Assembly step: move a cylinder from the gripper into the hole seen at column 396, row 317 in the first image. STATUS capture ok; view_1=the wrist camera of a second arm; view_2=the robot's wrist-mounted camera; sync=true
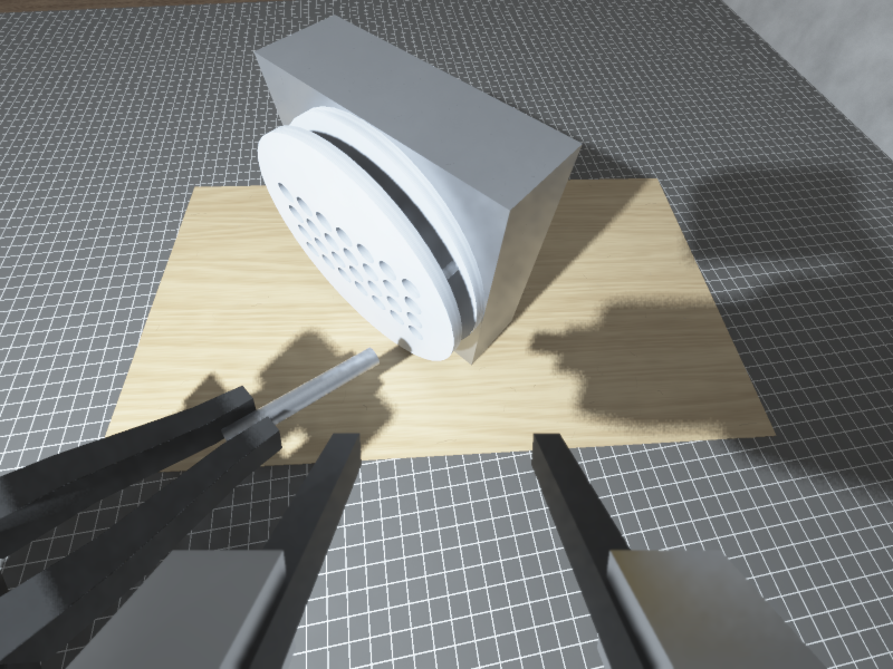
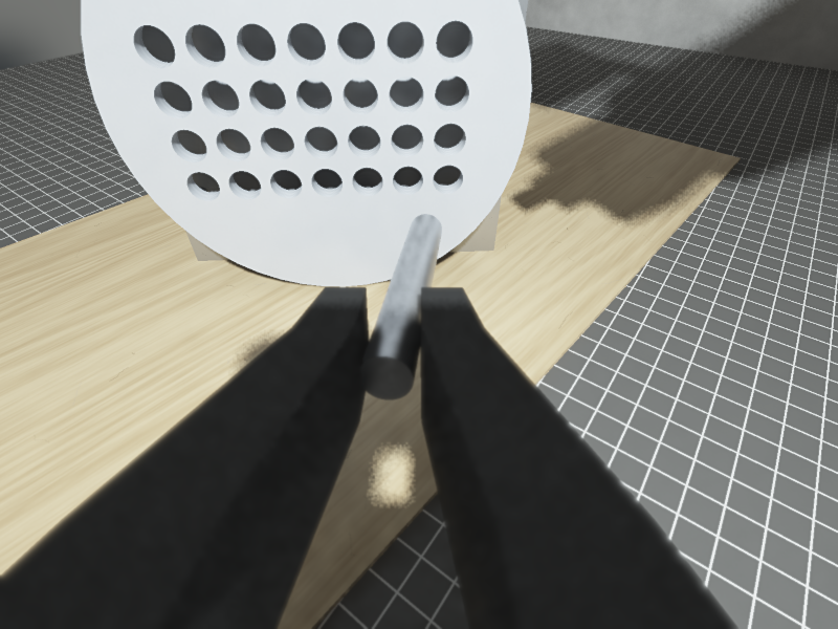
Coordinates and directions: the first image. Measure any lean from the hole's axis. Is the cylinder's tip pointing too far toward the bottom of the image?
Yes
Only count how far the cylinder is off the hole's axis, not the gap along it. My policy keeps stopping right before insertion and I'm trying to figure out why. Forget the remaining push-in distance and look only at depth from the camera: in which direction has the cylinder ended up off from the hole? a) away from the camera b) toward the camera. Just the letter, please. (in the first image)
a
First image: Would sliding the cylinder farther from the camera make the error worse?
Yes
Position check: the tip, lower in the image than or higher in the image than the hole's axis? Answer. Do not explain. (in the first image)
lower
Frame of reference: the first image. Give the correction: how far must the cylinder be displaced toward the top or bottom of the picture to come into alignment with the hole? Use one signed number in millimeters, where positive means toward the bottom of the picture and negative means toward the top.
-7 mm
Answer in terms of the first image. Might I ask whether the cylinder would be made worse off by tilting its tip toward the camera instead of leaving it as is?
No
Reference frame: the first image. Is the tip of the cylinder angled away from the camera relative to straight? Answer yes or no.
yes
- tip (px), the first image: (374, 355)
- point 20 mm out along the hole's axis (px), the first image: (373, 339)
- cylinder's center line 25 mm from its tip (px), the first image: (336, 377)
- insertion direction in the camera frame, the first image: [0.65, -0.67, 0.35]
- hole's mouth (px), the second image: (408, 180)
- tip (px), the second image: (426, 229)
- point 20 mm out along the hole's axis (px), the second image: (410, 207)
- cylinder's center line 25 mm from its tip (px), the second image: (418, 258)
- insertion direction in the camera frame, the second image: [-0.06, -0.68, 0.73]
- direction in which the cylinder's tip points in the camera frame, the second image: [0.12, -0.53, 0.84]
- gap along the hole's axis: 26 mm
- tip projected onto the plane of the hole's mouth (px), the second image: (421, 194)
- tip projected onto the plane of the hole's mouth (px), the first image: (404, 327)
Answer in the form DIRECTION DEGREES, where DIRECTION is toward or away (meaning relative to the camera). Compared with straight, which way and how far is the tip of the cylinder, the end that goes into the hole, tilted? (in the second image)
away 12
